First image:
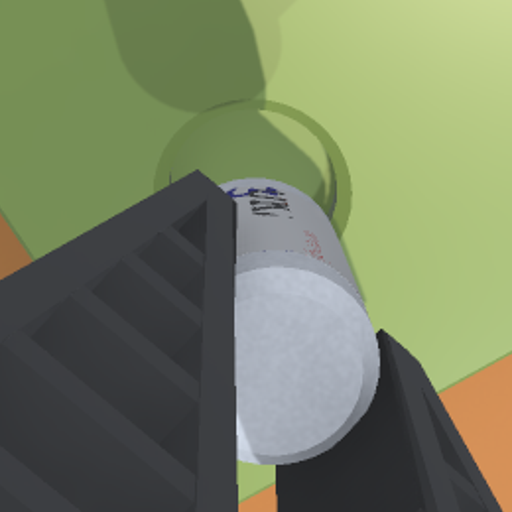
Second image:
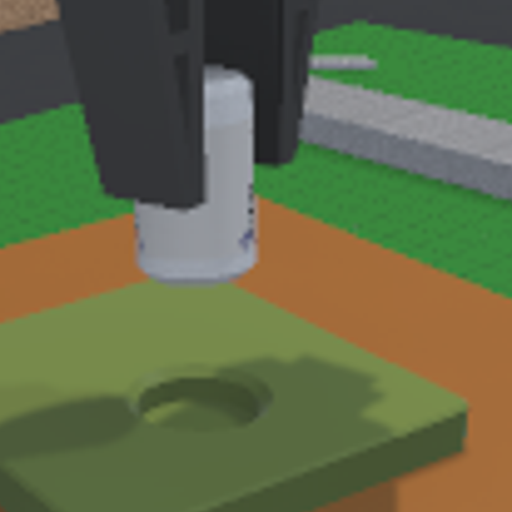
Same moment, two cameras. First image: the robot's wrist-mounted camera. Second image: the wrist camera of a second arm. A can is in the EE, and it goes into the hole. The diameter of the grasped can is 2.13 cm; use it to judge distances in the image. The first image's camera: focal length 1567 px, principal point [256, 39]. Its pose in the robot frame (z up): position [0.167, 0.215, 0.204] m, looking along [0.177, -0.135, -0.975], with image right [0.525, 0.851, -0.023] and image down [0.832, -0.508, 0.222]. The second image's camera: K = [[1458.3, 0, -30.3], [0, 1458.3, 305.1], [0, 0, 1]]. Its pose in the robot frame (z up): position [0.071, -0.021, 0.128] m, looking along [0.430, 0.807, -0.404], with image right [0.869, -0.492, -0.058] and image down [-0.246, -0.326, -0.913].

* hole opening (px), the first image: [252, 195]
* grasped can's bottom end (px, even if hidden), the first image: [251, 257]
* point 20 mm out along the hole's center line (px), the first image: [248, 246]
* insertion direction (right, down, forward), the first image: [0.02, -0.22, 0.97]
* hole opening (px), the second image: [198, 396]
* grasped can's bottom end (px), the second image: [196, 272]
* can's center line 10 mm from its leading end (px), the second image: [194, 218]
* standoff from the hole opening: 25.2 mm
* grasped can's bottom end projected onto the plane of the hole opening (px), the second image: [196, 394]
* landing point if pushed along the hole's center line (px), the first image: [256, 192]
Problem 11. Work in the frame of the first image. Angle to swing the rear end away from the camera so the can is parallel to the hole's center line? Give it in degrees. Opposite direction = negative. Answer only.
2.1
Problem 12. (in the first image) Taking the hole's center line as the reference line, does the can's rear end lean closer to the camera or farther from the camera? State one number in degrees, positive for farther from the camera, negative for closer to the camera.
-2.1
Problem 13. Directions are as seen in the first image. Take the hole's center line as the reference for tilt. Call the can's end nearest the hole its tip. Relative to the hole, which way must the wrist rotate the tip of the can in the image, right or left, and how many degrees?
Right, 5.5 degrees
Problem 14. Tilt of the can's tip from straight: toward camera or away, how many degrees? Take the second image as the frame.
Toward, 5.4°
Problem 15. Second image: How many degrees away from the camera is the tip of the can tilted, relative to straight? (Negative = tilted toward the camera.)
-5.4°
